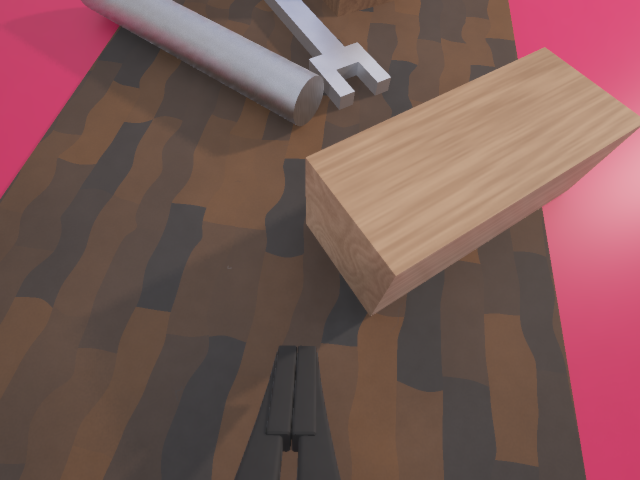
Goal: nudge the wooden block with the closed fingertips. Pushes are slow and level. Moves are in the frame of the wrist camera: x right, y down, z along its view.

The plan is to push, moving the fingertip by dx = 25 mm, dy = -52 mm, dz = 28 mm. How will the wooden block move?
It slides, and turns clockwise by about 10° (seen from above).

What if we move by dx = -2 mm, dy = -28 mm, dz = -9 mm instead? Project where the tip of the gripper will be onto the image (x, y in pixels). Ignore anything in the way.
[289, 285]
